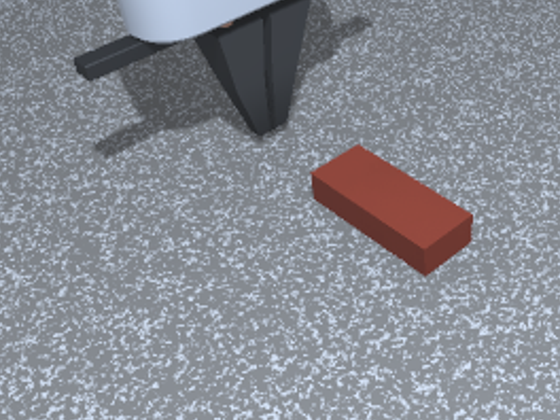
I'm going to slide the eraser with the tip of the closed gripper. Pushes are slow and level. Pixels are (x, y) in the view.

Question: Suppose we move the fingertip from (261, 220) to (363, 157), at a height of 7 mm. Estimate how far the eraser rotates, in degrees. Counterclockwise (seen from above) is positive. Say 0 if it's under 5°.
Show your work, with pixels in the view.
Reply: In the view, it goes mostly right.
The center of mass is at (389, 206).
The push's line passes above the center of mass.
Pushing right, above the center of mass, turns it clockwise.
Answer: -43
